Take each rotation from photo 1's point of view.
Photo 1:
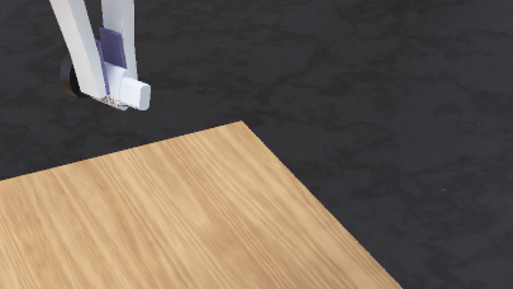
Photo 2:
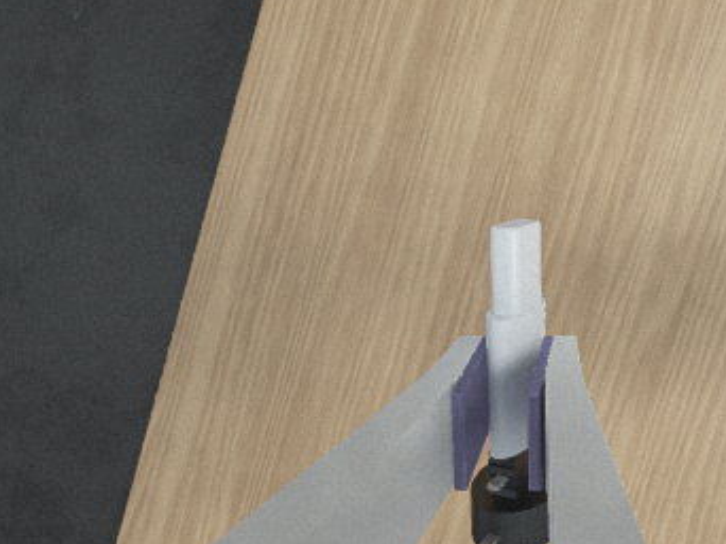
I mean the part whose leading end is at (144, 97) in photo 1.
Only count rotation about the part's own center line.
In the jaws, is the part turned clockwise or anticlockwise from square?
clockwise
